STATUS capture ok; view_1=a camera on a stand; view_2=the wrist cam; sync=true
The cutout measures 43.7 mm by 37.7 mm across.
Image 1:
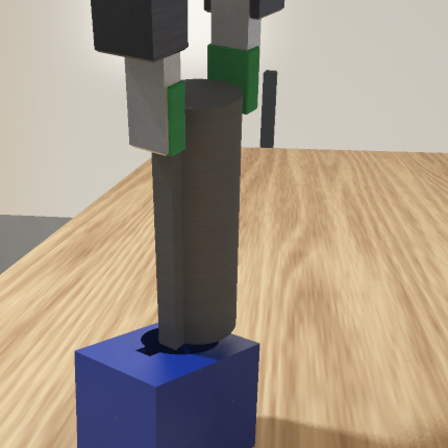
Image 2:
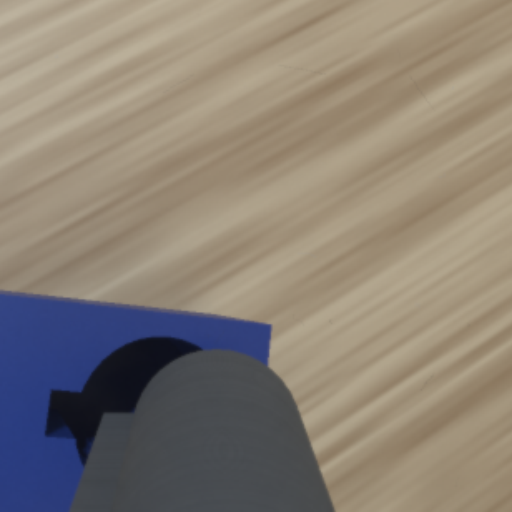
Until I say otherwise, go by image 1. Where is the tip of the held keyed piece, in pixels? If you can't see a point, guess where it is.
(197, 321)

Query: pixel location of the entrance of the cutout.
(179, 339)

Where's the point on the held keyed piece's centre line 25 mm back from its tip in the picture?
(197, 278)

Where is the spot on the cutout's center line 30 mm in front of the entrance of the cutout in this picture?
(180, 280)

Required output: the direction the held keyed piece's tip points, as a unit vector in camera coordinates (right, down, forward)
[0.03, 0.84, 0.55]

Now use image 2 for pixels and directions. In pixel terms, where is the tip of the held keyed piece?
(216, 435)

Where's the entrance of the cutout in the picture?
(158, 422)

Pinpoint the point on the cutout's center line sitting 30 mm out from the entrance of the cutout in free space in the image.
(188, 446)

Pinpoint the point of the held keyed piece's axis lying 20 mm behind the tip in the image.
(218, 466)

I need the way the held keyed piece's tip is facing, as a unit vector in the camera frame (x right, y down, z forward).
[0.01, 0.03, 1.00]

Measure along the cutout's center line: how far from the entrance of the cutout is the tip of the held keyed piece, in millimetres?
6.5 mm

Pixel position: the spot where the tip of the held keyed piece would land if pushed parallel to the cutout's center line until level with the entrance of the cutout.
(209, 430)

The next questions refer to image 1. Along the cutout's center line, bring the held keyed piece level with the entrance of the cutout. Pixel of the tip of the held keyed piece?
(197, 333)

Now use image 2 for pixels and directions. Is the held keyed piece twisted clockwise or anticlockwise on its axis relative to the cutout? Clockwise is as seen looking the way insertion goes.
Anticlockwise

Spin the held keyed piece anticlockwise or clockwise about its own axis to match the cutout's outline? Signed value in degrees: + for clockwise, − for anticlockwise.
7.8

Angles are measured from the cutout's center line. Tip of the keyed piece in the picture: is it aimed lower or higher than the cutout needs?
higher

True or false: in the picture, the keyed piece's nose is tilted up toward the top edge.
True

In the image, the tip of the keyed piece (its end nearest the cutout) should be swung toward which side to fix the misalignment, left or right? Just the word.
left

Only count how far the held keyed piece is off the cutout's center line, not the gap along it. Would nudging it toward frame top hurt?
No

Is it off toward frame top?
No
